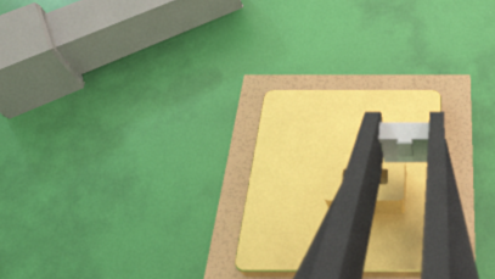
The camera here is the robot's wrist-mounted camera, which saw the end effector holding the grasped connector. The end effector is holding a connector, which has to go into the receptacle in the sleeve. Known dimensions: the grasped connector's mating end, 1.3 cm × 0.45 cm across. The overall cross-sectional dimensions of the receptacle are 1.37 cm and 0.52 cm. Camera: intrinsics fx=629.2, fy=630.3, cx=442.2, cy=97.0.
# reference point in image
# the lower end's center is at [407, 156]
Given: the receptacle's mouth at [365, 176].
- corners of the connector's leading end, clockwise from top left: [384, 149], [429, 149], [429, 163], [384, 163]
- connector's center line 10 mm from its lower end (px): [405, 139]
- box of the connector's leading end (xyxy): [384, 149, 429, 163]
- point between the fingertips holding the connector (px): [406, 131]
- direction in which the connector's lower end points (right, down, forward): [0.00, 0.53, 0.85]
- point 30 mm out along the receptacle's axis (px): [352, 128]
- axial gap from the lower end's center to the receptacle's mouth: 11.0 mm
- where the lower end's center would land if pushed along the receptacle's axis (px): [408, 172]

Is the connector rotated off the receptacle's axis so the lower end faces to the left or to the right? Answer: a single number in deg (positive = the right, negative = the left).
0.0

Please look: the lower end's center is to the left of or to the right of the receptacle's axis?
right

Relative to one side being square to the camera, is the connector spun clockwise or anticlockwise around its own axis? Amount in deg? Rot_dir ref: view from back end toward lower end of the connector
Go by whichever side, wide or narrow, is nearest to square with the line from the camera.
7.2 degrees clockwise

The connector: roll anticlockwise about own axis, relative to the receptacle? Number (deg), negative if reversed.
0.0

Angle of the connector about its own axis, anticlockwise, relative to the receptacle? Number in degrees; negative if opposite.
0.0
